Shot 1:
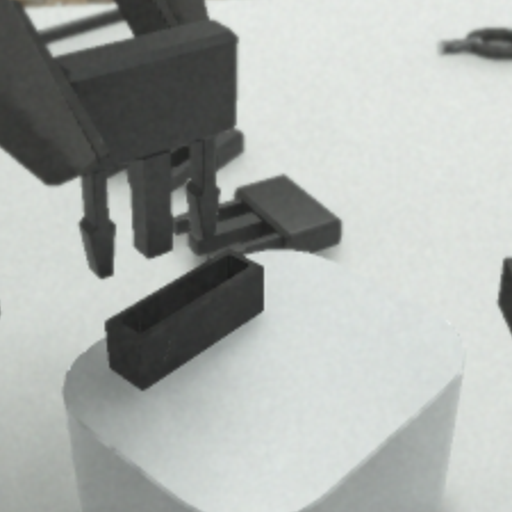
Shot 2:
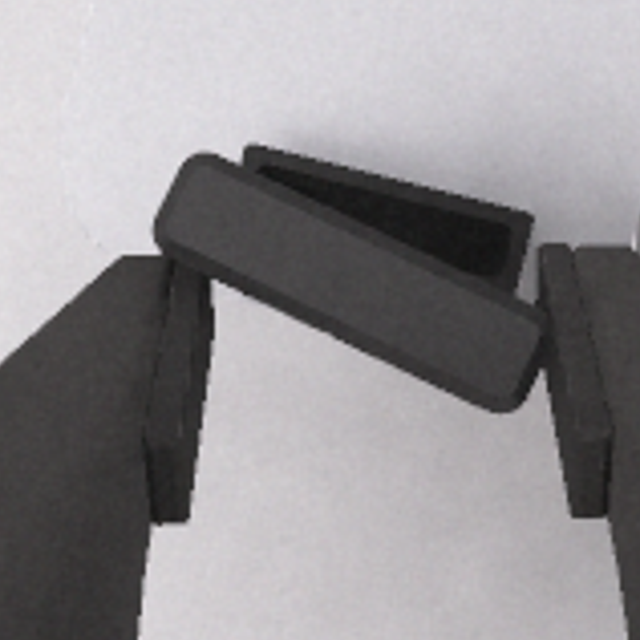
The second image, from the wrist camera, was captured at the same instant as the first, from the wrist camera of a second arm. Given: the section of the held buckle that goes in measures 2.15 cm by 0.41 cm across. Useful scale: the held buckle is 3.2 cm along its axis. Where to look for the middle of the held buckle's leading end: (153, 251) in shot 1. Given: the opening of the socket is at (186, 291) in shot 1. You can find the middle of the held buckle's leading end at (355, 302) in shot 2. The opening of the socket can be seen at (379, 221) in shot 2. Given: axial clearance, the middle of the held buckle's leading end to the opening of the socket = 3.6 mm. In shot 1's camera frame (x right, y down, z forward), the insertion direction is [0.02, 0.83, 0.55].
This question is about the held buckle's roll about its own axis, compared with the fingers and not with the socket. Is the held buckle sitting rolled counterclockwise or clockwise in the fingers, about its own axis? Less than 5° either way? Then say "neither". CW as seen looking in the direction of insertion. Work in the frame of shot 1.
Clockwise
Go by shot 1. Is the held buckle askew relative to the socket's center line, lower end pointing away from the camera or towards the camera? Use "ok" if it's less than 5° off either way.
ok
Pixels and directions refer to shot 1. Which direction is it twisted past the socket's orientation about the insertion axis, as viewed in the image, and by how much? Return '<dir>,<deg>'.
clockwise,11.5
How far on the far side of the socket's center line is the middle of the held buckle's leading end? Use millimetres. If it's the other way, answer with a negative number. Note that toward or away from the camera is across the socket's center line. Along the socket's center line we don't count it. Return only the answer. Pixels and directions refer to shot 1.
5.4
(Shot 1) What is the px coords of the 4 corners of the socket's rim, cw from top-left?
(117, 319), (229, 253), (251, 265), (139, 334)
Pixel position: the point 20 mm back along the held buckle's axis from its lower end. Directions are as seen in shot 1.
(148, 127)
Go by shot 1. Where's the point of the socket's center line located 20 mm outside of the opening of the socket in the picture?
(180, 167)
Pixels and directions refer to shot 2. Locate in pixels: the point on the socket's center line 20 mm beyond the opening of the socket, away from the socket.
(380, 205)
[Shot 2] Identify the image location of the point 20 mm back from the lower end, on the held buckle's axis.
(353, 290)
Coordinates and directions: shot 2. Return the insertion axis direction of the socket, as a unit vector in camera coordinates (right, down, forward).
[0.03, 0.06, 1.00]
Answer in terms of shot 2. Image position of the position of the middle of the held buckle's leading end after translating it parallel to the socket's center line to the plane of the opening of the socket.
(356, 302)
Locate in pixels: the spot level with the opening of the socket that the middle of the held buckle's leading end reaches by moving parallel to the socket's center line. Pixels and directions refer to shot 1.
(154, 271)
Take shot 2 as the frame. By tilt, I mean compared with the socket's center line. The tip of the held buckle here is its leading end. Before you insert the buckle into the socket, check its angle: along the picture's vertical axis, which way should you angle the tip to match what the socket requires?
Up
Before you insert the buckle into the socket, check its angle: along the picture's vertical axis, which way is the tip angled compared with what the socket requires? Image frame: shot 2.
Down
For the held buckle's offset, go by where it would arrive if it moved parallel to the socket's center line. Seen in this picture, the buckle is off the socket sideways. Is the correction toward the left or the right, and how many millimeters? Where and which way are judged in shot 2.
Toward the right, 1.9 mm
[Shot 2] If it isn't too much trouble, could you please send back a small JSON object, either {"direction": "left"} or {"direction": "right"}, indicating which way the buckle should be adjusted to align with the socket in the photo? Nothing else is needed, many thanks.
{"direction": "right"}
